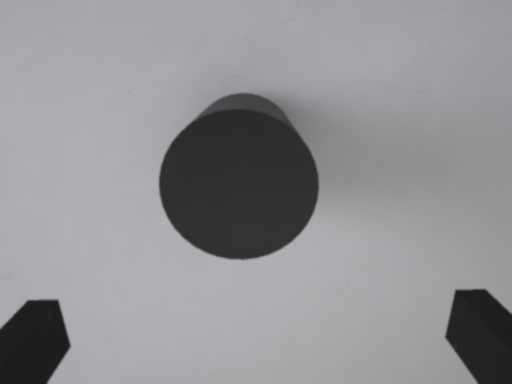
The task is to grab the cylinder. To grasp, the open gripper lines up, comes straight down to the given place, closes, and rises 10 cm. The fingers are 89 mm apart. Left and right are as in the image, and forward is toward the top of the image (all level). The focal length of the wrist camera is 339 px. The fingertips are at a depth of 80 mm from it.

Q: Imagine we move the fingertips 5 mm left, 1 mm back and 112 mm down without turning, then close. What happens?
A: It's held firmly, and lifts cleanly.

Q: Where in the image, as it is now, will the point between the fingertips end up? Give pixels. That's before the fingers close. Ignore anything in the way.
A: [245, 176]

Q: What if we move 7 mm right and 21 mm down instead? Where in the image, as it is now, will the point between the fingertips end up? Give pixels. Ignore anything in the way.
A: [281, 265]

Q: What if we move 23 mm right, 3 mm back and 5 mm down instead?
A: [348, 309]
